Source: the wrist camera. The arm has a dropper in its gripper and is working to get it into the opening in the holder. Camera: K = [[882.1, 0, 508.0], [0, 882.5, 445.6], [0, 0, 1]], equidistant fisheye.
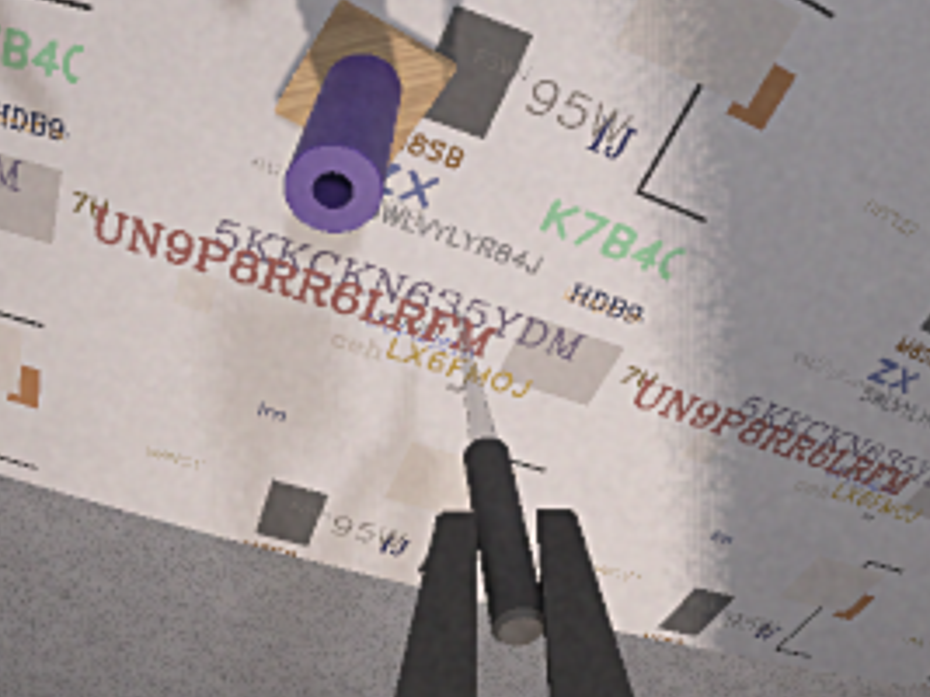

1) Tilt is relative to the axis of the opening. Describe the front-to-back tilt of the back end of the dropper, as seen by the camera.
Leaning toward the camera
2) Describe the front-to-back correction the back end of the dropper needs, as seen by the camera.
Leaning away from the camera
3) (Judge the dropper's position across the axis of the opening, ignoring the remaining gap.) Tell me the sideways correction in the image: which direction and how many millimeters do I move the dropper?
Left, 32 mm
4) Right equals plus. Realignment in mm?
-32 mm
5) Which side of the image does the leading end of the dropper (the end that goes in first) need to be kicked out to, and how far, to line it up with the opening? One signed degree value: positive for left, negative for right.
-5°
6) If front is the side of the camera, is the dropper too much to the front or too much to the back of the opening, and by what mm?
Too much to the back, 22 mm.
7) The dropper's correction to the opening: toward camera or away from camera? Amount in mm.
Toward camera, 22 mm.
